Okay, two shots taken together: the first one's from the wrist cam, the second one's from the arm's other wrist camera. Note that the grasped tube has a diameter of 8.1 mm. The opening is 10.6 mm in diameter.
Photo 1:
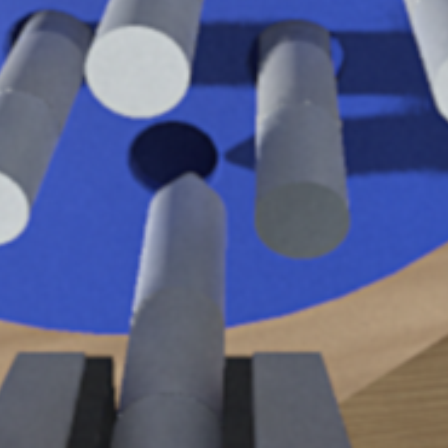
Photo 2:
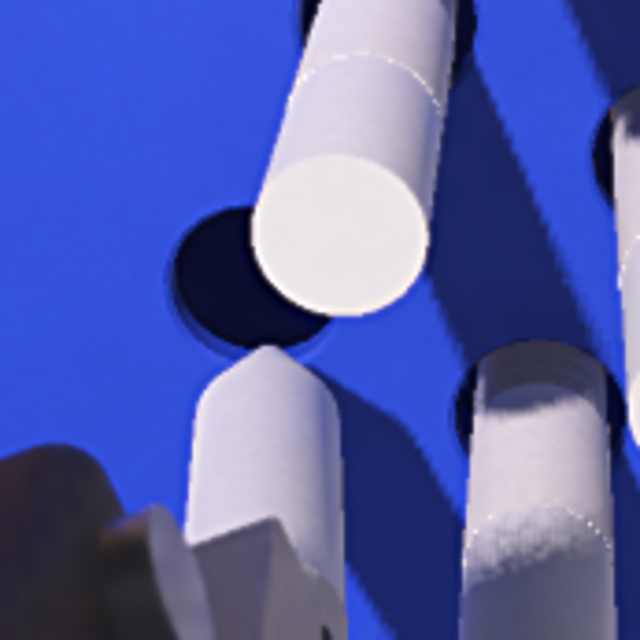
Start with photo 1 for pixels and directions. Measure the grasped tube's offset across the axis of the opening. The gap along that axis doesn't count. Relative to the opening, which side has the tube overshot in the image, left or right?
Right

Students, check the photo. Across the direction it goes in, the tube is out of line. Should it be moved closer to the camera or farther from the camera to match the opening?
Farther

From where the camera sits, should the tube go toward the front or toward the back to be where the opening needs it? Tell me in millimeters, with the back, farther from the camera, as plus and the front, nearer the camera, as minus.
+1.0 mm

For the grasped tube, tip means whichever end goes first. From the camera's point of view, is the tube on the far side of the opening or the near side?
The near side

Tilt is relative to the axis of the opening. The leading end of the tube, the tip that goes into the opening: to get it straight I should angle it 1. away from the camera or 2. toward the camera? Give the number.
2

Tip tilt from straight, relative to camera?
6.4° away from the camera.

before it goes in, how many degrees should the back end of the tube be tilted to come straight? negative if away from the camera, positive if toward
-6.4°
